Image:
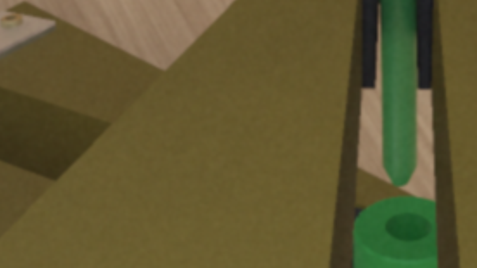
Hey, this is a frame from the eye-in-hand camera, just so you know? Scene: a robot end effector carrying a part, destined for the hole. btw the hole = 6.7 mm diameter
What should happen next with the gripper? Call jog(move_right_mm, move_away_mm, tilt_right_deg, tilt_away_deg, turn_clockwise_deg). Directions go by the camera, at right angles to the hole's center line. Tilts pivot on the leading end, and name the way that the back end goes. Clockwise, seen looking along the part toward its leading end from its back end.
jog(1.3, -0.1, 1, 3, 0)
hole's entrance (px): (408, 226)
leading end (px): (400, 181)
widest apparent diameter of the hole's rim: 46 px
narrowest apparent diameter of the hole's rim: 28 px
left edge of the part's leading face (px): (391, 181)
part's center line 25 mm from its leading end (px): (398, 26)
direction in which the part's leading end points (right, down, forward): [0.01, 0.91, 0.41]
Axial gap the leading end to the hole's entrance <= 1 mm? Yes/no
no
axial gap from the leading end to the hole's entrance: 7.7 mm
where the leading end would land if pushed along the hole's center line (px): (399, 226)
